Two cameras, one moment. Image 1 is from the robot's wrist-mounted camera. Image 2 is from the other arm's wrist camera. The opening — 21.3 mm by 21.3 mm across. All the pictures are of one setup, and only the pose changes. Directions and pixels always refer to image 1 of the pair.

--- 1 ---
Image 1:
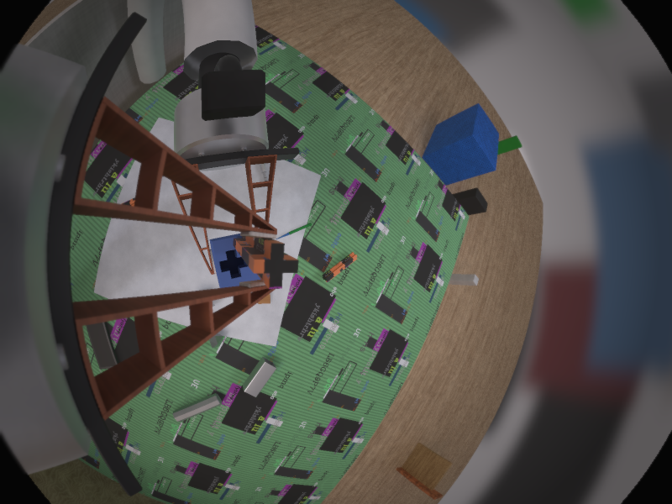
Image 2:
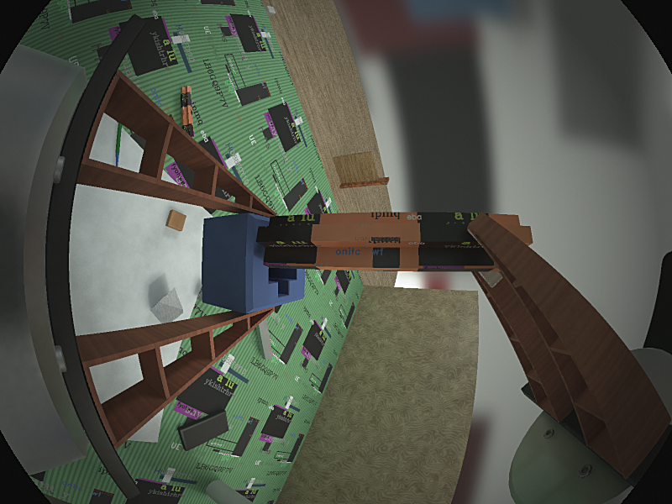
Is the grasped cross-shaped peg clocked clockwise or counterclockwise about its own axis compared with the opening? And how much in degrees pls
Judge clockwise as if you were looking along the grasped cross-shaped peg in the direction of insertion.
Clockwise, 13°

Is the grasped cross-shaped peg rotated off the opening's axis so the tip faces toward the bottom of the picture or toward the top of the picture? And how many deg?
Up, 8°

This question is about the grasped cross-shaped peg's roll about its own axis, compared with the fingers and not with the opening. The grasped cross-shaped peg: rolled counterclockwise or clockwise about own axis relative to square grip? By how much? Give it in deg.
0°

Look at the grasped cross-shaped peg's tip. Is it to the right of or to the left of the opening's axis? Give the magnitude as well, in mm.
Right, 8.9 mm
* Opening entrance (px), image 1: (233, 264)

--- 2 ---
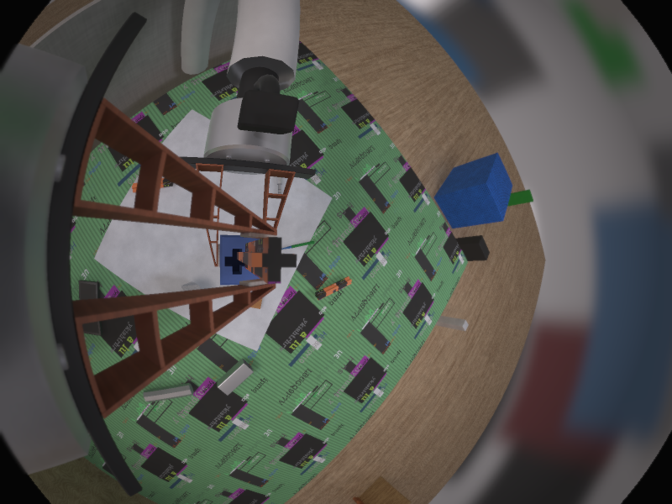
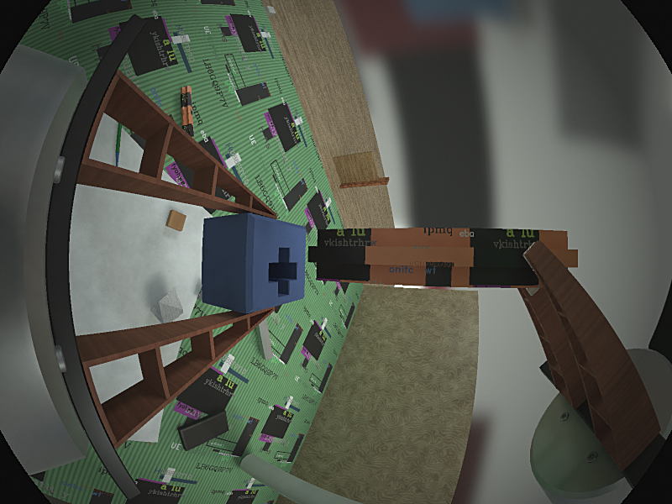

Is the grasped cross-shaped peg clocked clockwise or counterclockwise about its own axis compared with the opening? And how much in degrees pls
Clockwise, 1°

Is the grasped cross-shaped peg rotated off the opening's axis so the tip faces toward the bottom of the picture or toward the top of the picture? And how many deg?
0°

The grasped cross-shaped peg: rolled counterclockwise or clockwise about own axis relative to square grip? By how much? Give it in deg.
0°

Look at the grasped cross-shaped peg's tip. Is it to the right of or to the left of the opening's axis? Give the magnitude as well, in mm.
Right, 7.8 mm
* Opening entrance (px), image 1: (237, 261)

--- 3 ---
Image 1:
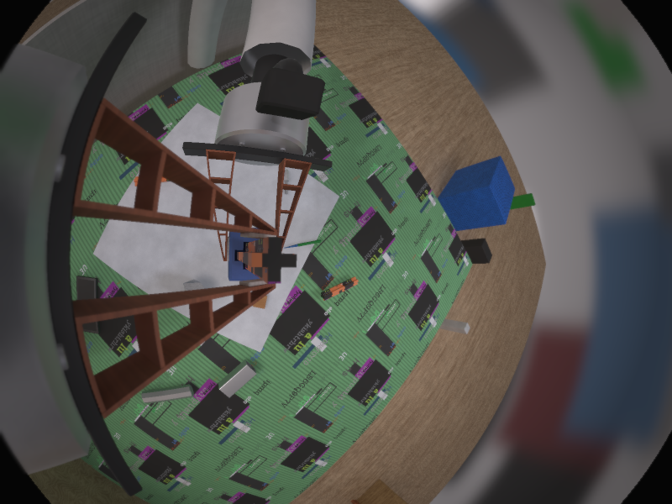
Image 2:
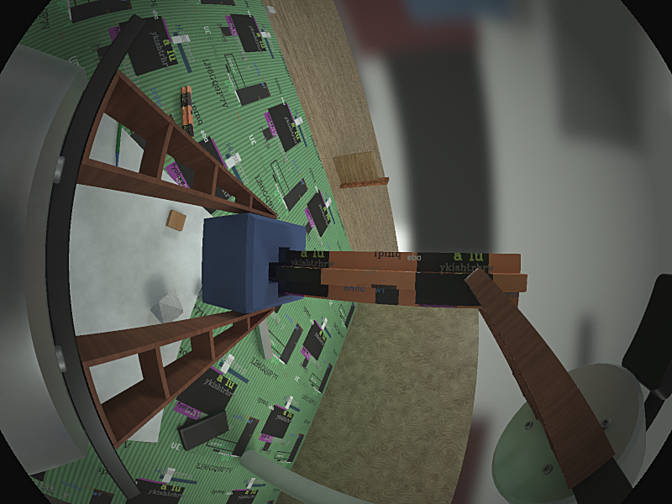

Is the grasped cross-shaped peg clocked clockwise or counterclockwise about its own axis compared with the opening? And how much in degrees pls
0°

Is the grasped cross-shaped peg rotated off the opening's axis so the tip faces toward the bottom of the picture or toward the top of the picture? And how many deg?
0°

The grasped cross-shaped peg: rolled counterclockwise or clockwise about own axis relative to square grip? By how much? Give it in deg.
0°

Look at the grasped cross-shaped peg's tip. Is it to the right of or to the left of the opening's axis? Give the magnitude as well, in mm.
0.0 mm
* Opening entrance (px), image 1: (248, 255)

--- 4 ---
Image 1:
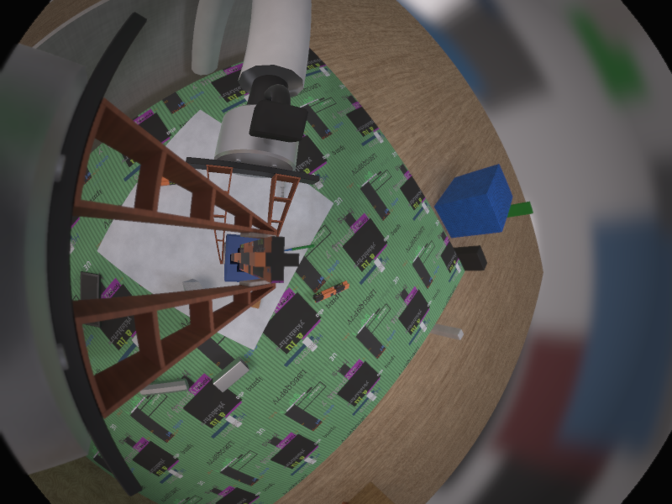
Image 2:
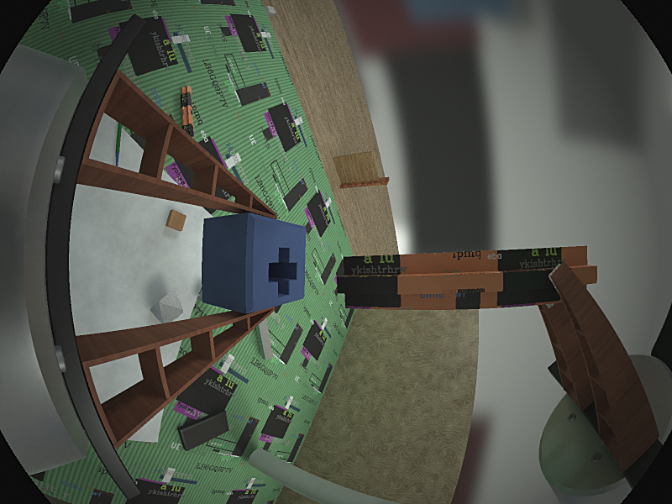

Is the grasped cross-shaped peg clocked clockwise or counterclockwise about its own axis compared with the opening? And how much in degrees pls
Counterclockwise, 2°

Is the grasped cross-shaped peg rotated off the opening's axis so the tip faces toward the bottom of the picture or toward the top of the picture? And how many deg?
Down, 1°

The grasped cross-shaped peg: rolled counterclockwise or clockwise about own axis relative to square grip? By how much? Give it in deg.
0°

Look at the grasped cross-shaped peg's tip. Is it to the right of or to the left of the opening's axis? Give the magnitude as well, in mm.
Left, 1.8 mm
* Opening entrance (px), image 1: (241, 259)

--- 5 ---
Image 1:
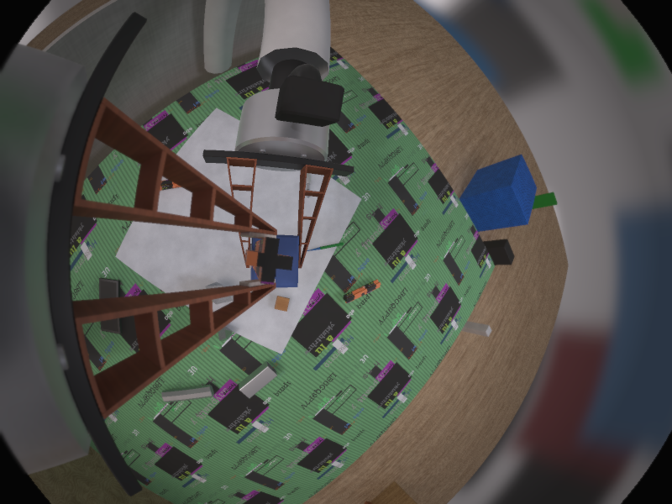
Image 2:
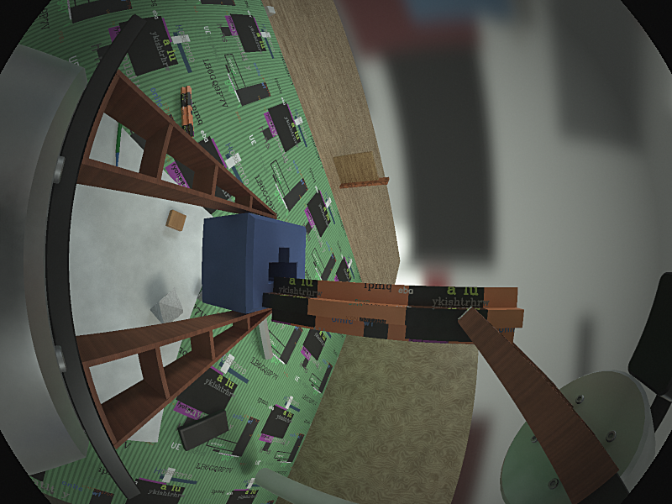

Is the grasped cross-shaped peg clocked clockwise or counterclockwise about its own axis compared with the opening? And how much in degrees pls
Clockwise, 6°

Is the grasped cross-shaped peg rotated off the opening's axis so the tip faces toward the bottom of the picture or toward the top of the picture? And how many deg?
Up, 1°

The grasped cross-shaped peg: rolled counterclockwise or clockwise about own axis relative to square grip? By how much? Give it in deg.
Clockwise, 6°

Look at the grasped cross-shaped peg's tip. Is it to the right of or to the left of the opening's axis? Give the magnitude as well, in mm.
Left, 11.0 mm
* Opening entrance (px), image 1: (271, 262)

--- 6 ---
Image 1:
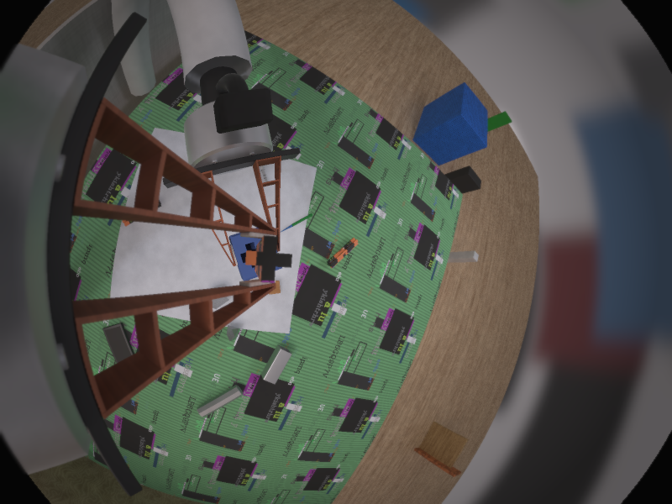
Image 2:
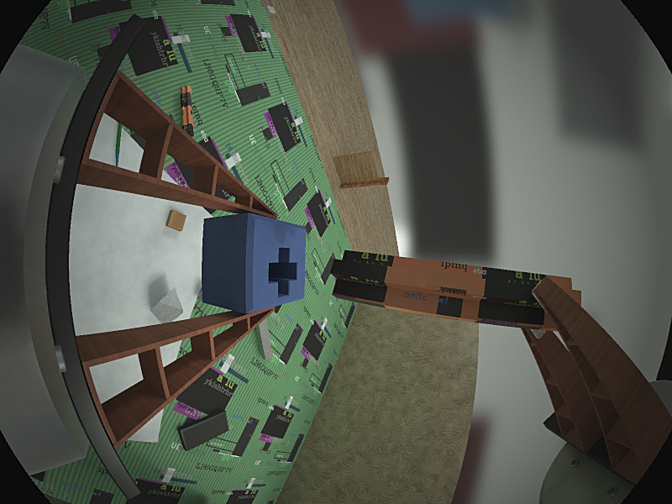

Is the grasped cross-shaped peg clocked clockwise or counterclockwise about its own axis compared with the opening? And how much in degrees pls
Clockwise, 22°

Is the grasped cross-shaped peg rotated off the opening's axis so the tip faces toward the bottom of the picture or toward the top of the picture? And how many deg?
Down, 2°

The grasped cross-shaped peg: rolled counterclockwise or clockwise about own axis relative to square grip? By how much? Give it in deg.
Clockwise, 3°

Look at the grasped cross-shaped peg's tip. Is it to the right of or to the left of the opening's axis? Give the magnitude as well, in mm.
Right, 1.0 mm
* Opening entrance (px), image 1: (253, 254)
